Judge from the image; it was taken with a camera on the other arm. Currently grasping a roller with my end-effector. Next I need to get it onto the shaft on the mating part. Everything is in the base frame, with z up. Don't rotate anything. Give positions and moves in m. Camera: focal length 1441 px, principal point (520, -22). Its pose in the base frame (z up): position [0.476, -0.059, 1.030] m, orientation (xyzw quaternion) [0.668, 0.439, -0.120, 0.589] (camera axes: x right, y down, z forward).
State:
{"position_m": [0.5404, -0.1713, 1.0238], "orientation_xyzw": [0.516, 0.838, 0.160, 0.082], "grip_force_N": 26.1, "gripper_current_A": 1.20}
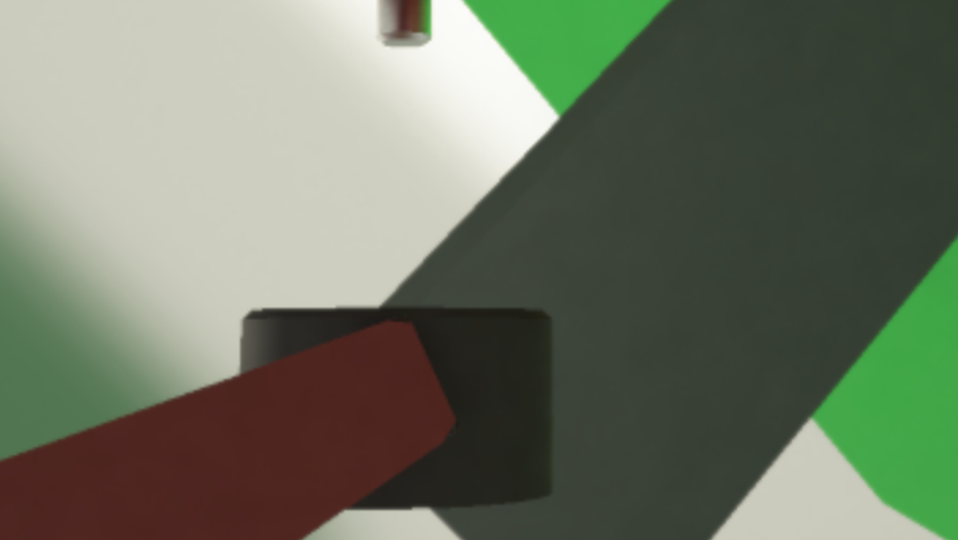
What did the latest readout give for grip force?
26.1 N

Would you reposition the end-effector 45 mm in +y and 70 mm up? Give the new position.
[0.5404, -0.1263, 1.0938]
